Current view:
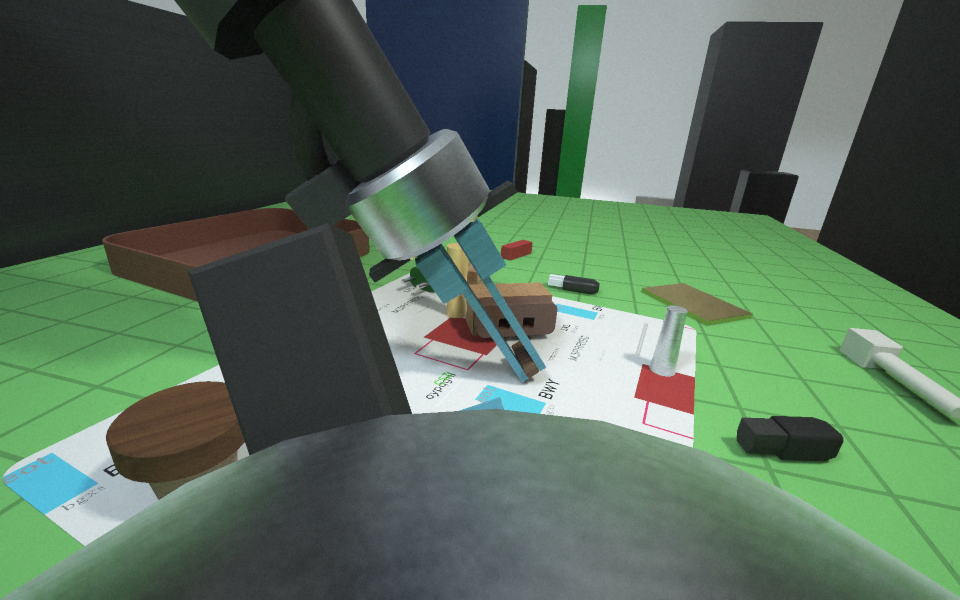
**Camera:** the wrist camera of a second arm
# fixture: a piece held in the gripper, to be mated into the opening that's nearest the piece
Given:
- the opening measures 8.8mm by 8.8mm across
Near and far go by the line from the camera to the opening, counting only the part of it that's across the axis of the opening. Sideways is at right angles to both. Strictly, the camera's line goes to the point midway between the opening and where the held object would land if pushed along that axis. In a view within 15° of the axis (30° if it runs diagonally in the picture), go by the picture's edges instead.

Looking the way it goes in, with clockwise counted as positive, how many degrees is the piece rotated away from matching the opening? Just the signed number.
-33.4

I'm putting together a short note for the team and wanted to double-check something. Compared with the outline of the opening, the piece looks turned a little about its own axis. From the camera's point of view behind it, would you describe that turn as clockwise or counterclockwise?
Counterclockwise

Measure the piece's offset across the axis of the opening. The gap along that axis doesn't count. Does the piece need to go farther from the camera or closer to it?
Closer to the camera, by 4.4 mm.

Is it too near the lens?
No
